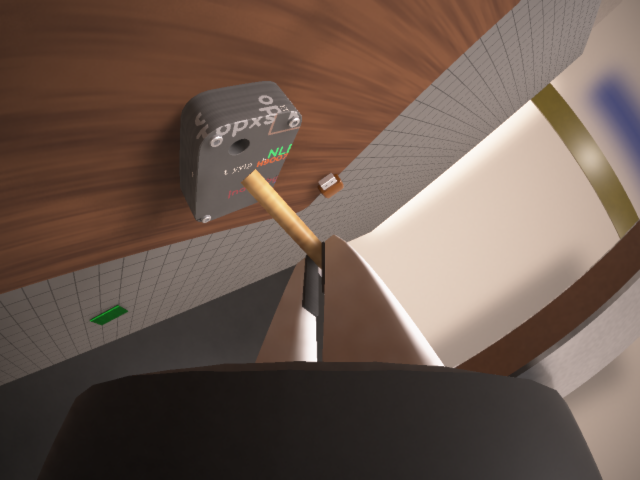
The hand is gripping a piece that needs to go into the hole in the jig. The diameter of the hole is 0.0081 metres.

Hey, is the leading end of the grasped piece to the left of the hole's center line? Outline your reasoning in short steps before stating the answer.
Tip at (248, 175), hole at (239, 147)
Gap along the axis ≈ 13.5 mm
Pushed straight in, it lands at (230, 146)
Its miss has a component of 7.1 px left
Scale that way ≈ 2.88 px/mm
Offset = 7.1 / 2.88 = 2.5 mm
Answer: yes

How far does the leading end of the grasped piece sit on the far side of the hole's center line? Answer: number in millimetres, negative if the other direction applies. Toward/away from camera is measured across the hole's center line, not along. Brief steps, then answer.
Tip at (248, 175), hole at (239, 147)
Gap along the axis ≈ 13.5 mm
Pushed straight in, it lands at (230, 146)
Its miss has a component of 5.0 px to the near side
Scale that way ≈ 1.56 px/mm
Offset = 5.0 / 1.56 = 3.2 mm
Answer: -3.2

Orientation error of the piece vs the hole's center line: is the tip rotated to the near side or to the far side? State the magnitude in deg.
30 degrees to the near side

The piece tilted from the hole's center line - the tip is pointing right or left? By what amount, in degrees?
11 degrees left
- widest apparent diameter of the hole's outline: 23 px
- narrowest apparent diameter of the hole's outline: 12 px
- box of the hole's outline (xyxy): [229, 139, 249, 155]
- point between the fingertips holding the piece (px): (319, 253)
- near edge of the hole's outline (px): (236, 141)
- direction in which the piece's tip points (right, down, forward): [-0.63, -0.70, -0.33]
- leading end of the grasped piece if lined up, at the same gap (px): (256, 175)
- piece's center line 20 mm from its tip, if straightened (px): (278, 225)
